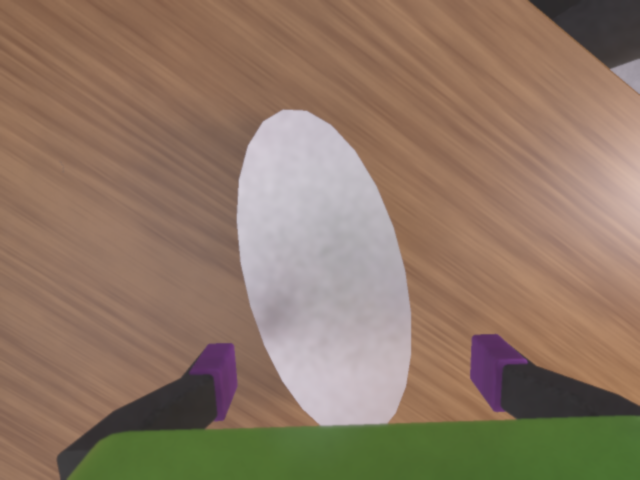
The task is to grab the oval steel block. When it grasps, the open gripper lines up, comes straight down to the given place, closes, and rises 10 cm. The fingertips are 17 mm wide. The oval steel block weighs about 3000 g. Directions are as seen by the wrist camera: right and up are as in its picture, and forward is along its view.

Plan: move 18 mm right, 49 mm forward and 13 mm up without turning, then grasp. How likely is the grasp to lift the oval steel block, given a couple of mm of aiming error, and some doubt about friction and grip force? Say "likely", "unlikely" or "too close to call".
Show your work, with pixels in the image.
Open fingertips: [291, 309] and [466, 303]
Their height above the table: 18 mm
Way in: a finger hits the oval steel block at [266, 344].
Answer: unlikely

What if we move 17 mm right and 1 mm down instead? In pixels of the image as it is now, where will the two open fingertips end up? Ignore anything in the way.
[279, 366] and [513, 359]
